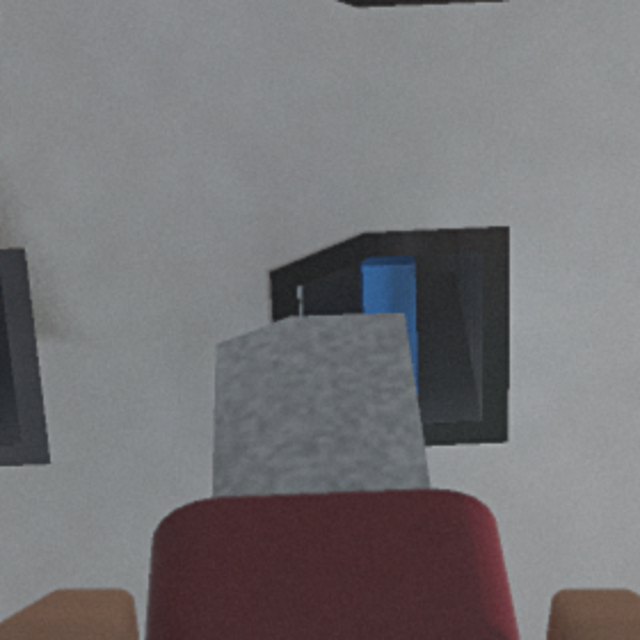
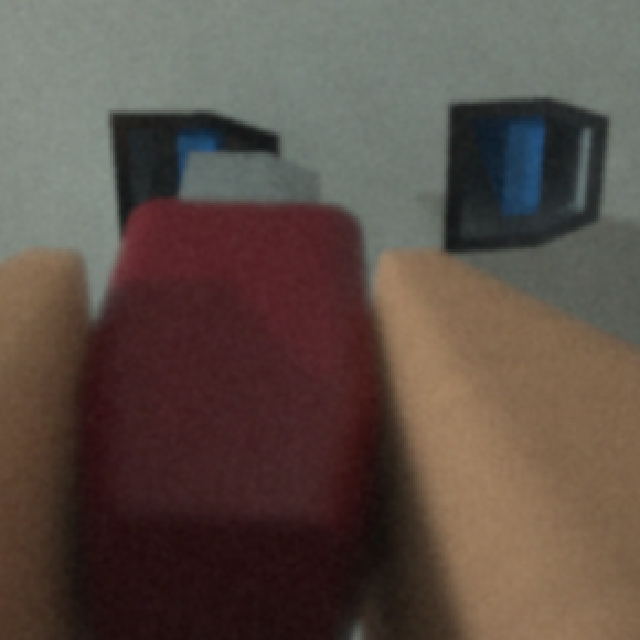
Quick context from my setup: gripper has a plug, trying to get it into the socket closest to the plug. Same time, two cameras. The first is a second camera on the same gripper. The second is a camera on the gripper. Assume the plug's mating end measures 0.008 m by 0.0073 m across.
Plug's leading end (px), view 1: (310, 393)
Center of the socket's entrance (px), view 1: (391, 342)
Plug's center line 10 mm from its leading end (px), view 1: (321, 593)
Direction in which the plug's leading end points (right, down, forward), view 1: [-0.06, -0.41, 0.91]
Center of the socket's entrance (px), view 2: (197, 189)
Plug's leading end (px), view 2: (255, 215)
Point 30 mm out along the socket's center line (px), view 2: (152, 569)
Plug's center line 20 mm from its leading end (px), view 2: (234, 422)
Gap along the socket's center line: 3.2 mm
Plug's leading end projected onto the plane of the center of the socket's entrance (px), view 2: (255, 188)
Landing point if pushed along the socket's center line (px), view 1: (309, 347)

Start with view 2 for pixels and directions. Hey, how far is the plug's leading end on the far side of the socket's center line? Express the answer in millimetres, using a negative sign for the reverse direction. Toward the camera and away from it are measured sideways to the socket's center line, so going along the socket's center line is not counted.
-0.4

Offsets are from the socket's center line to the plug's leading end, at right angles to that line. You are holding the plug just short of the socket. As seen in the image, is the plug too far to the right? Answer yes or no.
Yes

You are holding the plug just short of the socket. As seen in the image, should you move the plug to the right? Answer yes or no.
No

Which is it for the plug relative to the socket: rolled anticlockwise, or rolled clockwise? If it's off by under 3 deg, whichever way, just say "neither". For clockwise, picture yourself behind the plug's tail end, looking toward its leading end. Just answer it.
neither

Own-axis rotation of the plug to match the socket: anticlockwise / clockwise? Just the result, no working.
Anticlockwise

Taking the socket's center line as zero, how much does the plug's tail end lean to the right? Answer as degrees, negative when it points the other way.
-2.1

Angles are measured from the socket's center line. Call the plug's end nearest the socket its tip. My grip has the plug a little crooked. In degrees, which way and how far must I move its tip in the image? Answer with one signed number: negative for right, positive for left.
2.1°

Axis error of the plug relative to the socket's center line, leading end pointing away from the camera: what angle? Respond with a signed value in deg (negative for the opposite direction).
4.8

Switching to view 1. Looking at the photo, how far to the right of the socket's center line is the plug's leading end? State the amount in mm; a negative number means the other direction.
-3.5

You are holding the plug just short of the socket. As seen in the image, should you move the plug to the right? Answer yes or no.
Yes
